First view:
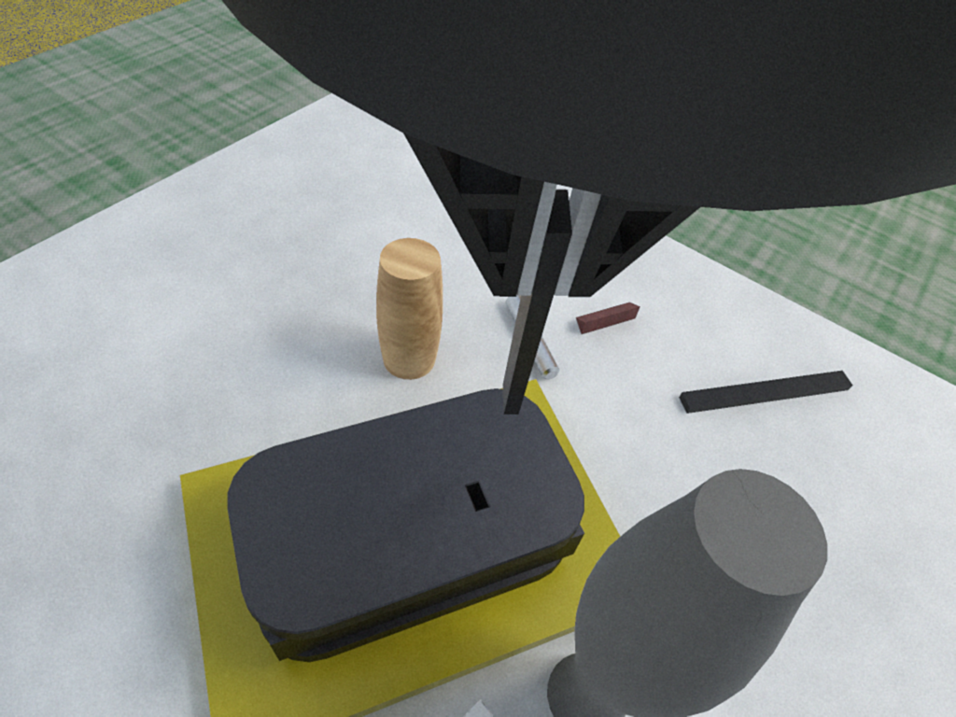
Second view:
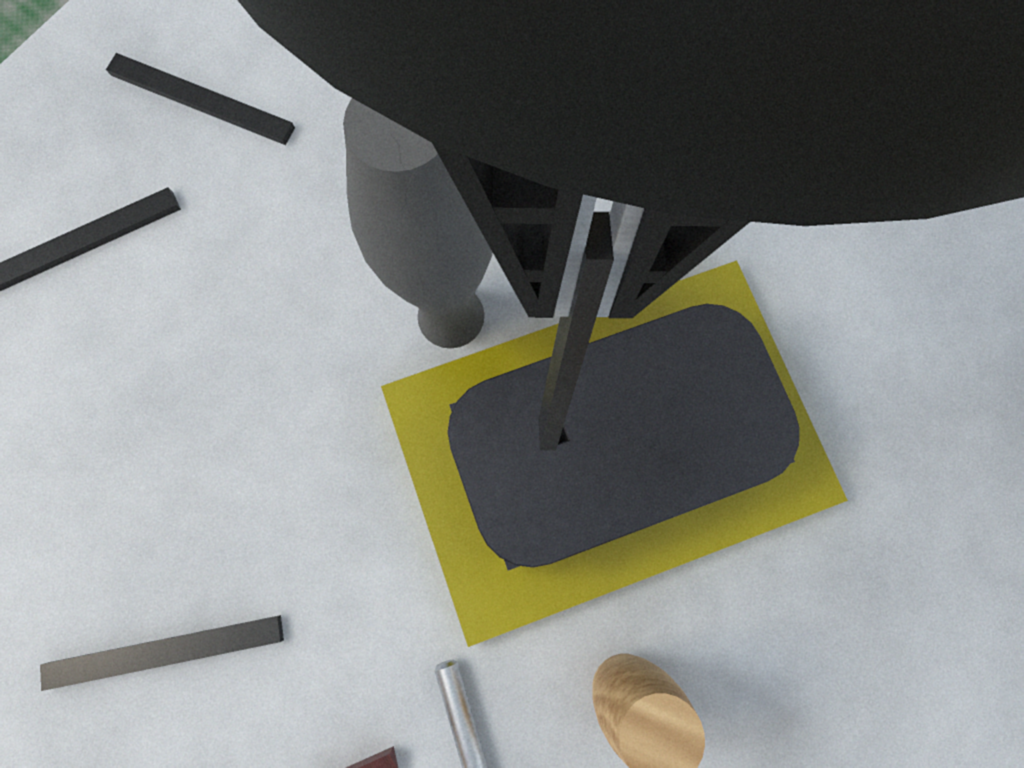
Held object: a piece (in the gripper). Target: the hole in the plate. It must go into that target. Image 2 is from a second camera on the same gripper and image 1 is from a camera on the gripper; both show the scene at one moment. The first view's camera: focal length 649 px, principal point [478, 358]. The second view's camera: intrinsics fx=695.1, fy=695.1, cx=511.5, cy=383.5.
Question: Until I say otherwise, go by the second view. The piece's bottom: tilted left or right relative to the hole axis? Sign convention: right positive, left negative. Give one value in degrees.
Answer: -3
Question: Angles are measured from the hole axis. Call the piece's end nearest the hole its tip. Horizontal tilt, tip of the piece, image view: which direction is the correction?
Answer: Right
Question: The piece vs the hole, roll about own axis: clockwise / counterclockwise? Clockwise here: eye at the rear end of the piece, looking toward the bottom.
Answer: Clockwise
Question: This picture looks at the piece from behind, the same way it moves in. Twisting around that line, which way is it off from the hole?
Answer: Clockwise.
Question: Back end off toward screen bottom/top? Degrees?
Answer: Toward screen top, 13°
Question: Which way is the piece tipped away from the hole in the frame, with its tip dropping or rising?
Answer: dropping
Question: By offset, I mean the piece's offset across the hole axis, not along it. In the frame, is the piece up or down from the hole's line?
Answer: It's down from the line in the frame.
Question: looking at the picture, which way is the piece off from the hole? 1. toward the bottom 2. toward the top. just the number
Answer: 1
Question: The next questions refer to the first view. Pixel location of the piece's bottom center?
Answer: [510, 399]
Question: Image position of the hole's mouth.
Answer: [477, 495]
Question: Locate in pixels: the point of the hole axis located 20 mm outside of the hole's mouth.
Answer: [484, 458]
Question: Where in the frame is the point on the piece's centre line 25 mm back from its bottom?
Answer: [522, 352]
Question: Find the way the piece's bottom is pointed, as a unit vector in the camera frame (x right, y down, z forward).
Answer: [-0.05, 0.43, 0.90]
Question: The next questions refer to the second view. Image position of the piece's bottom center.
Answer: [547, 434]
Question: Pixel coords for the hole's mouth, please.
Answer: [556, 429]
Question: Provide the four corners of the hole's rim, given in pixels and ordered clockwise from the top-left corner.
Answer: [545, 418], [558, 413], [568, 440], [555, 444]
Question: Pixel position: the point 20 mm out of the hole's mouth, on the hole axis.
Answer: [562, 416]
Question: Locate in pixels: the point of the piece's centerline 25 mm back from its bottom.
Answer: [559, 385]
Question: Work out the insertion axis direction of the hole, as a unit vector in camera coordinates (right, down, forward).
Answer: [0.00, 0.21, 0.98]
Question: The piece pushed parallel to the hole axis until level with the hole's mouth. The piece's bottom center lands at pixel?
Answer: [540, 453]
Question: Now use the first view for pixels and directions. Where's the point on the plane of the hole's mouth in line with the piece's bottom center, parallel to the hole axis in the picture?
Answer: [493, 474]
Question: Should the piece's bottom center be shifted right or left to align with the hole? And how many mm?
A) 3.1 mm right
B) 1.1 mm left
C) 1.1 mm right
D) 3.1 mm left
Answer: D
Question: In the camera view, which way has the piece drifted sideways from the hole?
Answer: To the right
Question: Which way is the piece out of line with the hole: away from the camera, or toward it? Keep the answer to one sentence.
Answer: It is out of line away from the camera.
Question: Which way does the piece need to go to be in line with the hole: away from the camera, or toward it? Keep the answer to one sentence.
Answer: It needs to go toward the camera.
